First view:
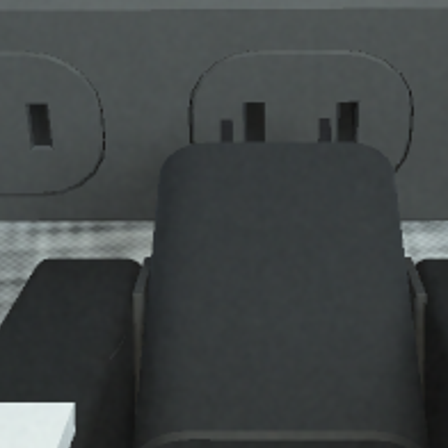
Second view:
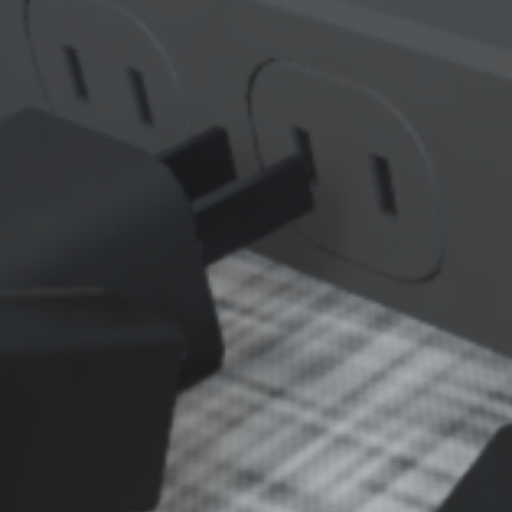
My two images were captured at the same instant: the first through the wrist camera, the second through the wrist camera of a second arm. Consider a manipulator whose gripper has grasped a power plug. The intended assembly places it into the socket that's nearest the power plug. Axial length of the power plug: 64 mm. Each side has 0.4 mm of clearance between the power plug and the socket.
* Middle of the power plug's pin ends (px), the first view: [275, 136]
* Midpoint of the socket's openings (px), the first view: [300, 125]
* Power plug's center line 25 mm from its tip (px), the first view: [277, 260]
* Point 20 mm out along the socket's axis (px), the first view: [304, 216]
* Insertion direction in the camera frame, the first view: [0.02, -0.60, 0.80]
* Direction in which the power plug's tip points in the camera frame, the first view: [0.02, -0.60, 0.80]
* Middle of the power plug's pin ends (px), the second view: [268, 165]
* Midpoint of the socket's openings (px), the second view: [344, 173]
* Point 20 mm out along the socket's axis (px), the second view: [197, 251]
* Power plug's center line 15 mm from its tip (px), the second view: [153, 224]
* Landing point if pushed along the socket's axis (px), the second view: [317, 140]
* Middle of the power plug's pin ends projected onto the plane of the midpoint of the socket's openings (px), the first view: [275, 106]
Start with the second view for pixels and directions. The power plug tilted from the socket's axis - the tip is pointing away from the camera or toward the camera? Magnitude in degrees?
0 deg
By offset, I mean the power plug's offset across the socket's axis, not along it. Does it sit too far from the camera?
Yes.
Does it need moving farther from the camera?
No.
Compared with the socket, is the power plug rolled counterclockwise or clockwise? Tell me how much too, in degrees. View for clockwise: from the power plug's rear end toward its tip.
0 deg
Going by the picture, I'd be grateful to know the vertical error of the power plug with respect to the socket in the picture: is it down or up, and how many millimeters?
Up, 5 mm
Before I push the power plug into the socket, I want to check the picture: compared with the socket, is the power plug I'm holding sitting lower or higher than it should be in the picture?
higher
